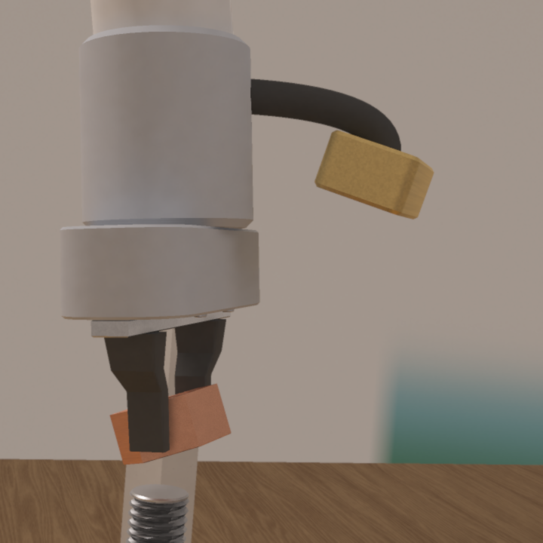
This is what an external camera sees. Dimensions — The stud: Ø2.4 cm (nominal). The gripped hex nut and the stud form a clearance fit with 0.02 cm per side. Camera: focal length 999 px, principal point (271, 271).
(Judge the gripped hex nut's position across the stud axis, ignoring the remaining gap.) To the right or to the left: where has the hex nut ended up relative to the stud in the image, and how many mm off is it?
To the right, 5.6 mm
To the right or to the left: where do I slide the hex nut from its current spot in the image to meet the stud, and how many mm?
To the left, 5.6 mm
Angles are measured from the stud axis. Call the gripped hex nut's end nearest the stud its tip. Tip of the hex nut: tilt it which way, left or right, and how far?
20° to the left
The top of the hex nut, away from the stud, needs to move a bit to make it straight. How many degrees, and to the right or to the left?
20° to the right
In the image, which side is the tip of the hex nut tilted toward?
Right
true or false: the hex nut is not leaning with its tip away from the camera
true
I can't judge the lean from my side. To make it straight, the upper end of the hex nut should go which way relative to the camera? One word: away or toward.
toward
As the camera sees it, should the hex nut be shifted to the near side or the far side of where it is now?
the far side
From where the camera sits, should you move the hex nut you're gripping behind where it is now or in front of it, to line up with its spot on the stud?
Behind
